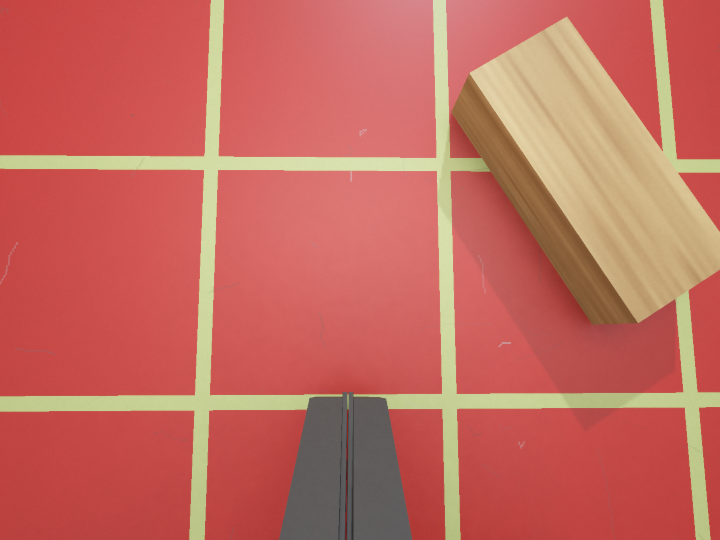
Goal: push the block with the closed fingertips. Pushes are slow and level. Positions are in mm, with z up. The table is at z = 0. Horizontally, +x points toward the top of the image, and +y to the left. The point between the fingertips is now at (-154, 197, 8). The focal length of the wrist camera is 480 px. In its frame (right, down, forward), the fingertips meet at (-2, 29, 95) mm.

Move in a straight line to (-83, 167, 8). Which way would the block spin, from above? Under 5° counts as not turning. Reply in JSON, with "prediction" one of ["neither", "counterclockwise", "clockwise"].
{"prediction": "clockwise"}

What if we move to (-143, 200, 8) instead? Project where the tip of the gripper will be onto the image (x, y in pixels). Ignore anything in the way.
(333, 363)

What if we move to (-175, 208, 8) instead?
(287, 531)

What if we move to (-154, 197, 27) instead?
(347, 437)
